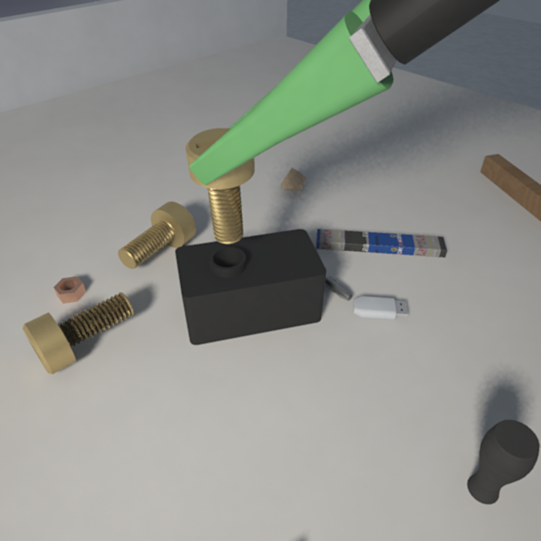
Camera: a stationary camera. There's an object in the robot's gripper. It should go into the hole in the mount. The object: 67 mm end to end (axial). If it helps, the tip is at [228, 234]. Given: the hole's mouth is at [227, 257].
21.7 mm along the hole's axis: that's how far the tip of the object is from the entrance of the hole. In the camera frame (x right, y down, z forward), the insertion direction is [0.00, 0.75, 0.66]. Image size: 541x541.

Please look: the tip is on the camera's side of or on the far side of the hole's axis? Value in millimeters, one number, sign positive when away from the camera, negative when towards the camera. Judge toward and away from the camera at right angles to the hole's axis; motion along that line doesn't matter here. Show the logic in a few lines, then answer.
Tip at [228, 234], hole at [227, 257]
Gap along the axis ≈ 21.7 mm
Pushed straight in, it lands at [230, 260]
Its miss has a component of 2.6 px towards the camera
Scale that way ≈ 0.93 px/mm
Offset = 2.6 / 0.93 = 2.8 mm
Answer: -2.8

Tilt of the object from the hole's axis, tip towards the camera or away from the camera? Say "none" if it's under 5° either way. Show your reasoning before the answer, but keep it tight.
Tip at [228, 234]
30 mm back along its center line: [224, 196]
If it were straight, that would be at [225, 195]
The difference has a component of 1.4 px towards the camera
At about 0.88 px/mm, that's 1.4 / 0.88 = 1.6 mm
Its top leans asin(1.6 / 30) = 3° that way, so its tip points away from the camera
Answer: none
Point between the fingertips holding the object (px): [213, 159]
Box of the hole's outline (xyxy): [212, 248, 242, 267]
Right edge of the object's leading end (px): [242, 233]
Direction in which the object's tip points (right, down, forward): [0.01, 0.71, 0.70]
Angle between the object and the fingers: 49°
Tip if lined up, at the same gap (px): [225, 232]
